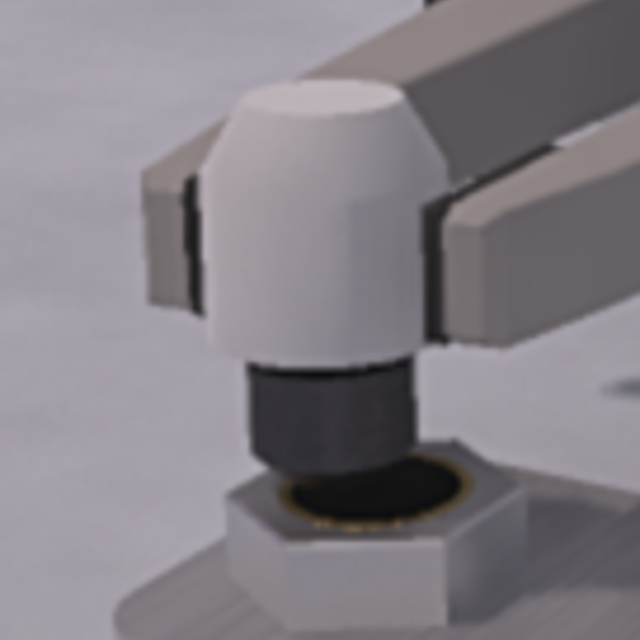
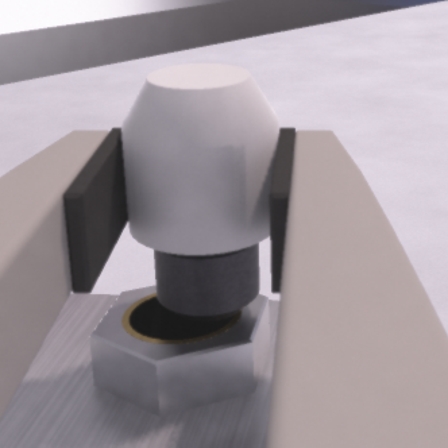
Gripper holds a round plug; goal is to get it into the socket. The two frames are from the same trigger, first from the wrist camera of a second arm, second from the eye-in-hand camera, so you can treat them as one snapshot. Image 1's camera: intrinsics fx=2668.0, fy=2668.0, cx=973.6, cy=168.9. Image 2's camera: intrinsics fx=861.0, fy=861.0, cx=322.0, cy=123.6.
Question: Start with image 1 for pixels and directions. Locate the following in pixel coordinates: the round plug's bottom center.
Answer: (335, 467)
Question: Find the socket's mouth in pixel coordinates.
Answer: (376, 488)
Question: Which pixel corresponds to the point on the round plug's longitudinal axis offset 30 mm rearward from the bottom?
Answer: (324, 168)
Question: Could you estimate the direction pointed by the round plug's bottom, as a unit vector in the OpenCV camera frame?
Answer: [-0.03, 0.97, 0.24]
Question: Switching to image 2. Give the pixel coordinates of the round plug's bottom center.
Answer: (209, 302)
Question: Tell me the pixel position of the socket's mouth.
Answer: (182, 314)
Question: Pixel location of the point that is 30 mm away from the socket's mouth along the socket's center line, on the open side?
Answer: (169, 130)
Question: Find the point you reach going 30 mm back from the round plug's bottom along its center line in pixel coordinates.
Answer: (201, 121)
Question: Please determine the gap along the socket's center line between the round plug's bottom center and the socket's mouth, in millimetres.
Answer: 1.7 mm
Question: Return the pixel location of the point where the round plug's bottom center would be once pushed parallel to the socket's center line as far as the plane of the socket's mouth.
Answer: (209, 312)
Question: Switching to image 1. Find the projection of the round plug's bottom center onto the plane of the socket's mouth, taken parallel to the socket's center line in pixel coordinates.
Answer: (335, 483)
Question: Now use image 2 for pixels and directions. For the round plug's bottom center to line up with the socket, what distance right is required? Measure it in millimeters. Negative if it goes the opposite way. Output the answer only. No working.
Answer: -4.3
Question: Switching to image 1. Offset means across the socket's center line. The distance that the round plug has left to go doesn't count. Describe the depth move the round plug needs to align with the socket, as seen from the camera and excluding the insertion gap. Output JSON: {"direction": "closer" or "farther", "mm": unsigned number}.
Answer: {"direction": "closer", "mm": 1.9}
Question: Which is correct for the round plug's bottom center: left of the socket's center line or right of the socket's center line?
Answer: Left
